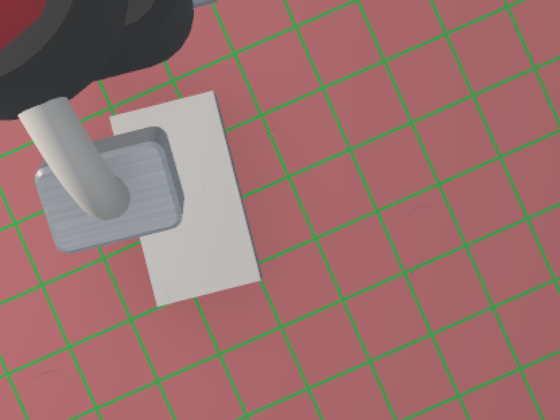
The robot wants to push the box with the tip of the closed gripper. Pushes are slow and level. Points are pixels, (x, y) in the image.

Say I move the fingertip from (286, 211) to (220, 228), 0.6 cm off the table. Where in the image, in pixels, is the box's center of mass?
(187, 199)

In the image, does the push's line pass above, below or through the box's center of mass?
Below it

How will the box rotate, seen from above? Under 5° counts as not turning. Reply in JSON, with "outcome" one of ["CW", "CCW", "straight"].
{"outcome": "CW"}
